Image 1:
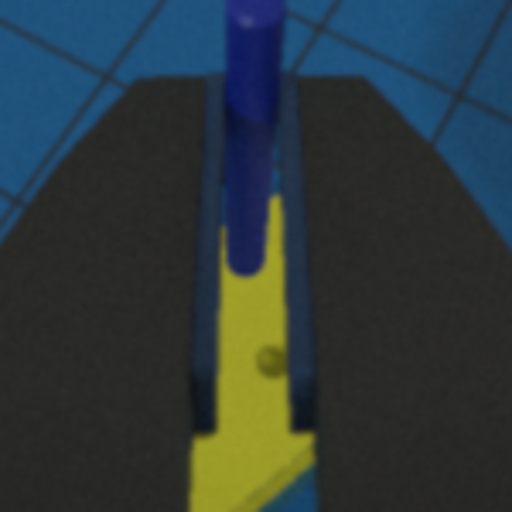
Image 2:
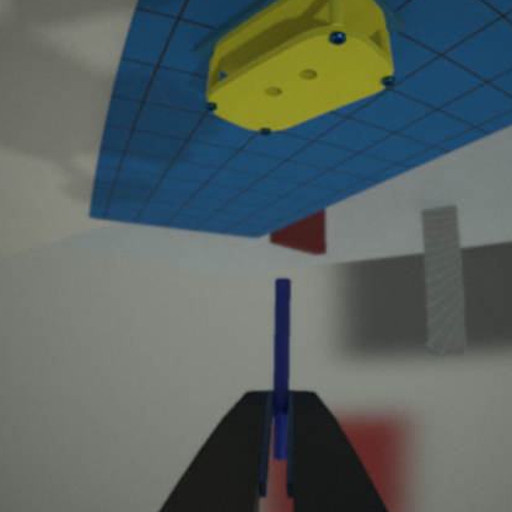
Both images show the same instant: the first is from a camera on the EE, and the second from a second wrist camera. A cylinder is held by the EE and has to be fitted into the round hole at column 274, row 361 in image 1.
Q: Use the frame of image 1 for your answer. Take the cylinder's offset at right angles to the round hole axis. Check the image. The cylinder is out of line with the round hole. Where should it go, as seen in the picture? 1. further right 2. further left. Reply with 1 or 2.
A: 1
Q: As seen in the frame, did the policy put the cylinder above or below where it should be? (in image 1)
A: Below
